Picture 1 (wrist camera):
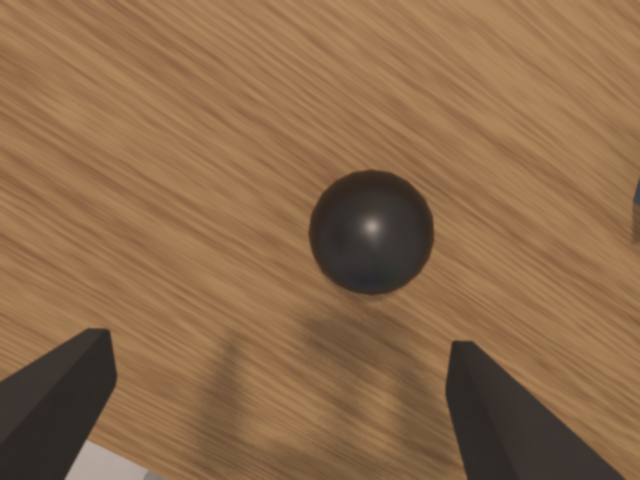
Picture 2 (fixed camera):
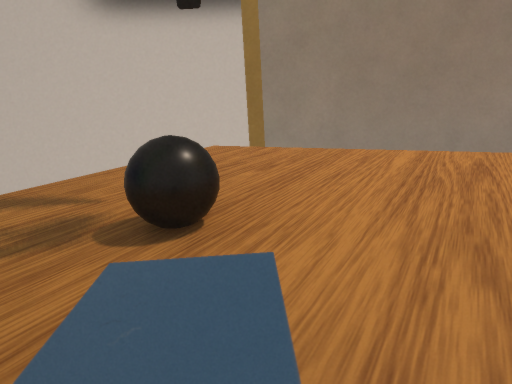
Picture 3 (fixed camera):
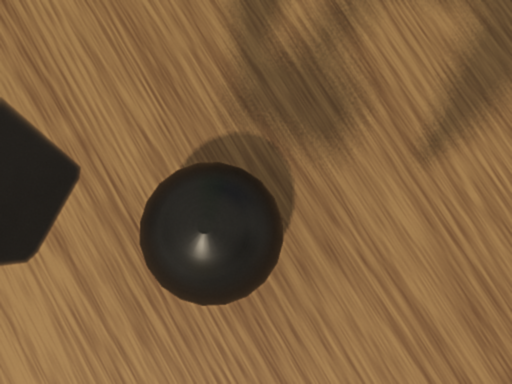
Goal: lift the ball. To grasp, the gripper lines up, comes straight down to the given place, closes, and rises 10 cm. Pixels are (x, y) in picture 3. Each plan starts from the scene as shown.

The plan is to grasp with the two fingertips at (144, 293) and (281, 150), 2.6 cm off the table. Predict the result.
It's held firmly, and lifts cleanly.

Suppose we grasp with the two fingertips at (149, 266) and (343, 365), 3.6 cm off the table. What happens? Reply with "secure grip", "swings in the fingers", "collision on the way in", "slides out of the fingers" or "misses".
collision on the way in

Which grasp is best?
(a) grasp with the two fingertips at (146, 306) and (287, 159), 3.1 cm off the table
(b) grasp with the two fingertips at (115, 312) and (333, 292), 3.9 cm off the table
(a)

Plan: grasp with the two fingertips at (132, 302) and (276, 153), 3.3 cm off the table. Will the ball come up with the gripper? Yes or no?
Yes

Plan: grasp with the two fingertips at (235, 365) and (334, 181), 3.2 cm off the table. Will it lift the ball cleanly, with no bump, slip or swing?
No

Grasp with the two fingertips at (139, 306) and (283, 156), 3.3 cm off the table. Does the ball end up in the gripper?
Yes.

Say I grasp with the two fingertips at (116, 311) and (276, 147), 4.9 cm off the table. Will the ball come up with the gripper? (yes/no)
no

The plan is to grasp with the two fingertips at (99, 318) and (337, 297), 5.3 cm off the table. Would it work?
No.

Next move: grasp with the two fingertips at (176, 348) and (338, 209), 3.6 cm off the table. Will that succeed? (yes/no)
no

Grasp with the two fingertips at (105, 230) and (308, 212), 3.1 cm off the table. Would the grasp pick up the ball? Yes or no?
Yes
